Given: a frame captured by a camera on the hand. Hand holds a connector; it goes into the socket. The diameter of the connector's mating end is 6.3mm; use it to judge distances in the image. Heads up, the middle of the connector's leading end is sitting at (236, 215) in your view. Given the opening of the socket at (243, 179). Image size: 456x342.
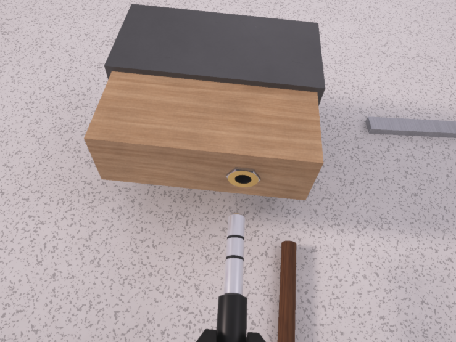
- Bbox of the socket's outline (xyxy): [234, 174, 251, 183]
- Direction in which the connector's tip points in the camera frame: [0.06, -0.82, 0.57]
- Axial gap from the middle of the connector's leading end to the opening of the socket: 16.4 mm
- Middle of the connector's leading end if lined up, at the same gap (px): (240, 215)
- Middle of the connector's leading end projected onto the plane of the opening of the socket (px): (239, 179)

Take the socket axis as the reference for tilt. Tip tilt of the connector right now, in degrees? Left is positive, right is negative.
+1.7°

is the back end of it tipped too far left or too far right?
right

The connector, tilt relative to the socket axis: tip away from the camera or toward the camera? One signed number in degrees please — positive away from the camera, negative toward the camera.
-1.4
